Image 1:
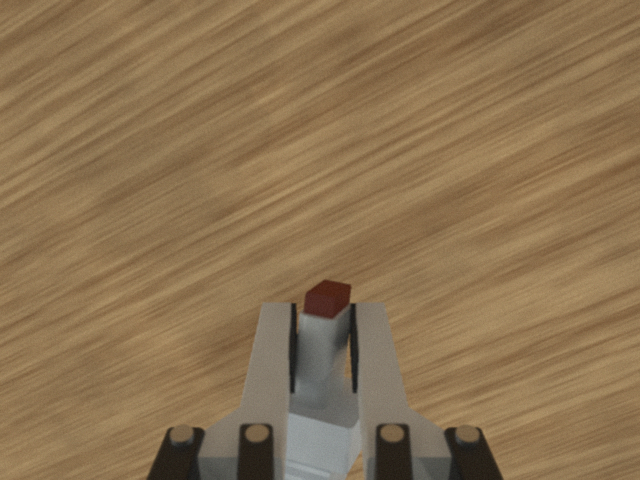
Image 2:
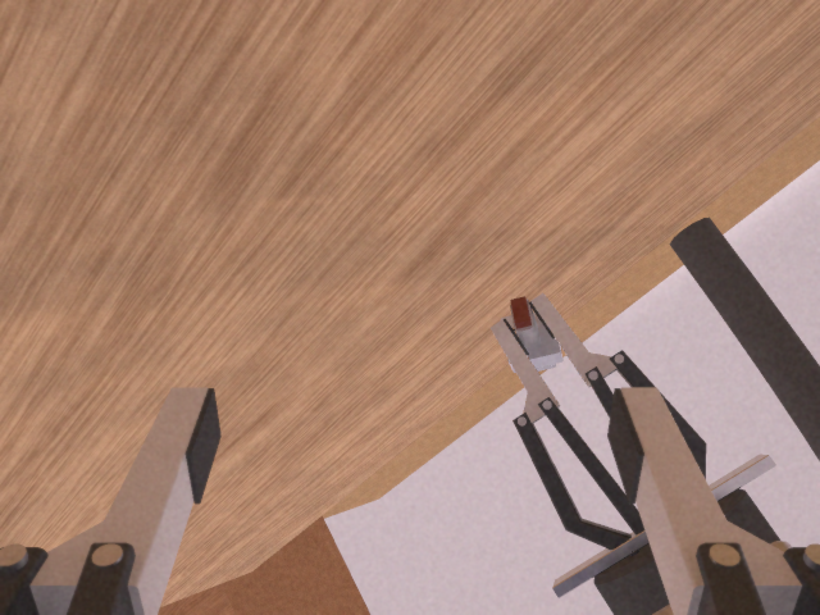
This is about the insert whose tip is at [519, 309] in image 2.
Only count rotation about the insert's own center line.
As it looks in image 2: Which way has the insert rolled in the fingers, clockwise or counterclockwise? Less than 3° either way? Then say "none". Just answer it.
clockwise
